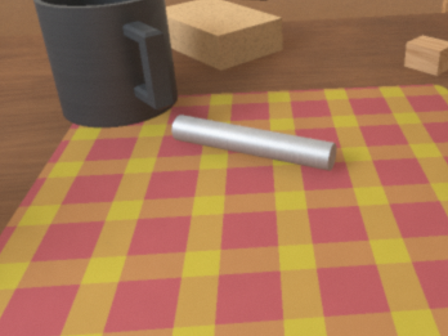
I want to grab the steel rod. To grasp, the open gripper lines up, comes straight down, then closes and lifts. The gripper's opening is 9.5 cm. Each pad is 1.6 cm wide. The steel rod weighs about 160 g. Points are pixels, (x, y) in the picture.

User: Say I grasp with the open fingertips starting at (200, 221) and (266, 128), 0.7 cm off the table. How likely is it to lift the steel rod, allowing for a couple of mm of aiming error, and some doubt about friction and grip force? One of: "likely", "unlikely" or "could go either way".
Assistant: likely
